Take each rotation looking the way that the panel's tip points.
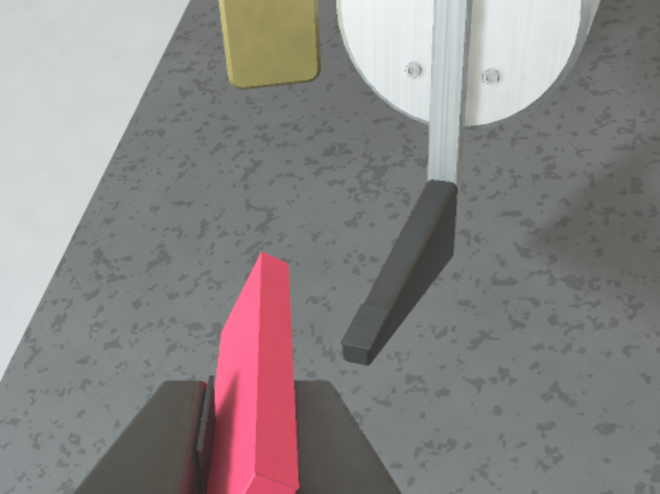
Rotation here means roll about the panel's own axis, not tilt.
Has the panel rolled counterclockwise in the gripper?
no

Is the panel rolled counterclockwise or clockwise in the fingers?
clockwise
